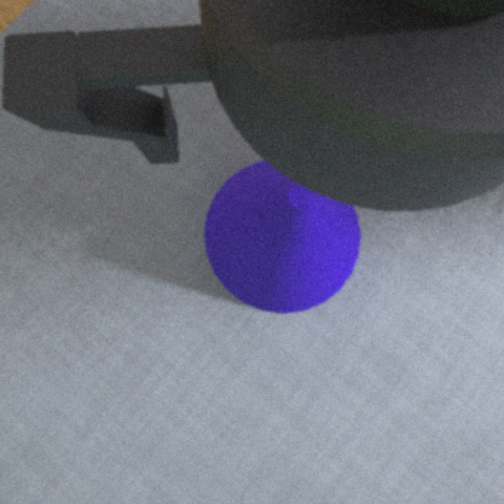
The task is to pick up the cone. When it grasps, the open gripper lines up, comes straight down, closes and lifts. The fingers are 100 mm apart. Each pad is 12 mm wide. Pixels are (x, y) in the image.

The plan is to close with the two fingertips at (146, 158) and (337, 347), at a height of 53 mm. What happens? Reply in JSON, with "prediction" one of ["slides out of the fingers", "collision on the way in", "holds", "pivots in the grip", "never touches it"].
{"prediction": "never touches it"}
